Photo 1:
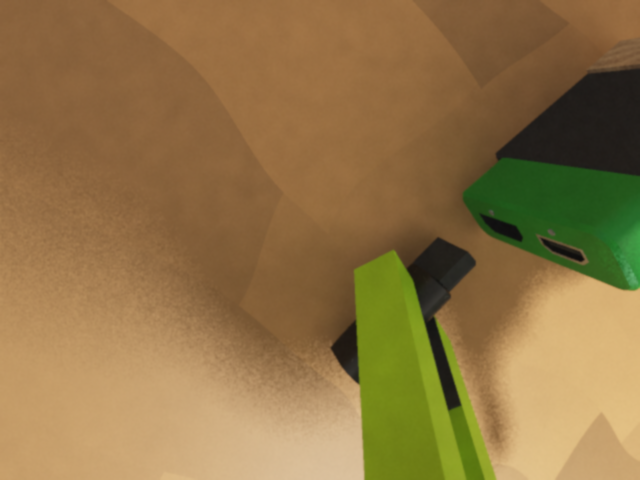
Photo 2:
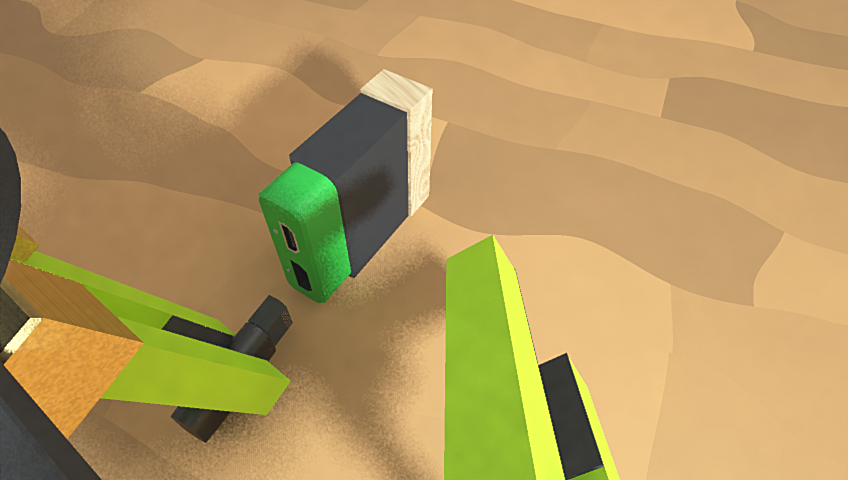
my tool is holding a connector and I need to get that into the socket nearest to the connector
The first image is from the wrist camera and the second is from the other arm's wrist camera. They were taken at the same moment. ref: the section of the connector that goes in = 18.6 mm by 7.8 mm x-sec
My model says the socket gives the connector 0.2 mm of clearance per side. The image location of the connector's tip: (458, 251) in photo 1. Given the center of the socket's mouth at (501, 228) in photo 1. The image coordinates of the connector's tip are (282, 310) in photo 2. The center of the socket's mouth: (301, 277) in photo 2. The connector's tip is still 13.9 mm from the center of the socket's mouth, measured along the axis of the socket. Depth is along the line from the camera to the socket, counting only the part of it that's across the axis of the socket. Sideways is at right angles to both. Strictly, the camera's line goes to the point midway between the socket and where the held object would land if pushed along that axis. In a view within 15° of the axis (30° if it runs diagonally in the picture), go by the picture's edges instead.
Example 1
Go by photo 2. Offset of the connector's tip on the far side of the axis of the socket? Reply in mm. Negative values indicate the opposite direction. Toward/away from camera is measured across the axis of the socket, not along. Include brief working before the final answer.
Photo 2: tip at (282, 310), socket at (301, 277)
Photo 1: tip at (458, 251), socket at (501, 228)
Let g be the gap along the axis, d the offset away from photo 2's camera, and s the offset to the right in photo 2
s ≈ 3.3 mm
In photo 2 it looks 14.9 mm out along the axis: 0.94 g + 0.34 d = 14.9
In photo 1 it looks -3.5 mm across the axis (down is positive): -0.91 d + 0.42 s = -3.5
Solving: g = 13.9 mm, d = 5.4 mm
Answer: 5.4
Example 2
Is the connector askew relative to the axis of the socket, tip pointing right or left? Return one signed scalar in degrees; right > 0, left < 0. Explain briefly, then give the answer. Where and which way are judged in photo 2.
Tip at (282, 310)
50 mm back along its center line: (195, 421)
If it were straight, that would be at (185, 414)
The difference has a component of 11.4 px right
At about 2.87 px/mm, that's 11.4 / 2.87 = 4.0 mm
Its back end leans asin(4.0 / 50) = 5° that way, so its tip points left
Answer: -5
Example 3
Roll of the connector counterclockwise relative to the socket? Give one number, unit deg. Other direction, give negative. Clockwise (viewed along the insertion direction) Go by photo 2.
1
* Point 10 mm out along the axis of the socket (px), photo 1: (478, 248)
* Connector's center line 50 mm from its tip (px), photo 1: (353, 358)
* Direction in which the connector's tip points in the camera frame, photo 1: [0.70, -0.71, 0.01]
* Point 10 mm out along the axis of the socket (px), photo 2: (285, 295)
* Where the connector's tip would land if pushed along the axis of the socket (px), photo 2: (304, 286)
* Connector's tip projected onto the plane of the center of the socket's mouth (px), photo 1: (490, 223)
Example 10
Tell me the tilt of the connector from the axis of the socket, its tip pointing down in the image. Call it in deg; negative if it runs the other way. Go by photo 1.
-4
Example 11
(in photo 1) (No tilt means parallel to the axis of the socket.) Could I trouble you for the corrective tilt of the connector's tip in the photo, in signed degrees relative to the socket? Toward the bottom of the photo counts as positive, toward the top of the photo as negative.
+4°
